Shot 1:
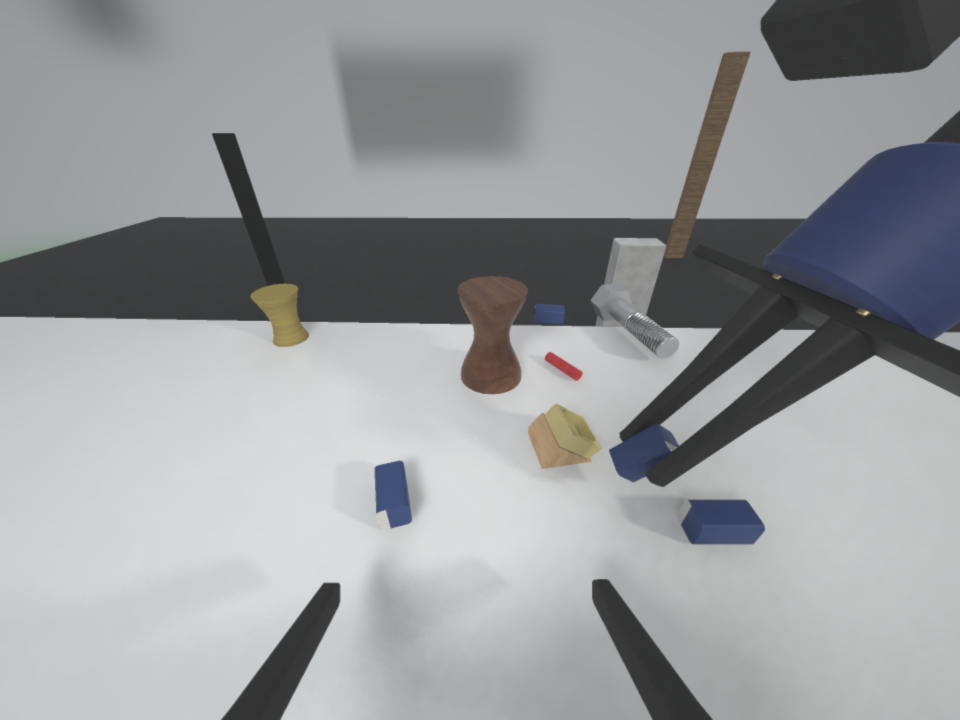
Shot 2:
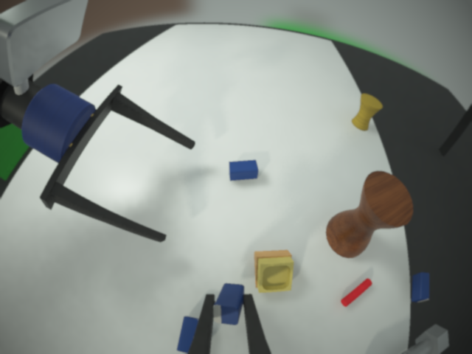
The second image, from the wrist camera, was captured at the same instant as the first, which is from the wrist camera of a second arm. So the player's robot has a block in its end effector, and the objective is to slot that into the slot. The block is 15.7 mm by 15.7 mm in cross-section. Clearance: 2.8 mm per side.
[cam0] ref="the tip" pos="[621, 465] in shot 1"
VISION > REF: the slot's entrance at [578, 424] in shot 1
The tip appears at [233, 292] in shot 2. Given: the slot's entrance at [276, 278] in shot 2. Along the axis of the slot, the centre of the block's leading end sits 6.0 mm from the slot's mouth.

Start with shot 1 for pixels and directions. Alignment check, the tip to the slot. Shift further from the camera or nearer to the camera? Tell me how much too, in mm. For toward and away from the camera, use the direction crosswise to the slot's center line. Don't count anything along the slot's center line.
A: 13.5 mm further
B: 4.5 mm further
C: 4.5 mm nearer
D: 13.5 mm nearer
A

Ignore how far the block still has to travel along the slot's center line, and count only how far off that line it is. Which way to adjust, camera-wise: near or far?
Far.

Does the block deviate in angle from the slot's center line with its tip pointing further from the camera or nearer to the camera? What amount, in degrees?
further, 5°

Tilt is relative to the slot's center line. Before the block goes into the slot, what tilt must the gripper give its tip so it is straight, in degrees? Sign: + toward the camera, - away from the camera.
+5°
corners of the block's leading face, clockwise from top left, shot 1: [607, 447], [624, 456], [635, 483], [617, 475]
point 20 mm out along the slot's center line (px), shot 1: [602, 401]
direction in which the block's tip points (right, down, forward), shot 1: [-0.63, 0.58, 0.52]
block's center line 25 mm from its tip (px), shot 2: [226, 312]
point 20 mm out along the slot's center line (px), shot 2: [282, 291]
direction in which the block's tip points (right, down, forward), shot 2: [0.18, -0.03, 0.98]
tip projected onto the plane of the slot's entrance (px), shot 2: [233, 288]
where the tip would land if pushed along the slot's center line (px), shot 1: [613, 472]
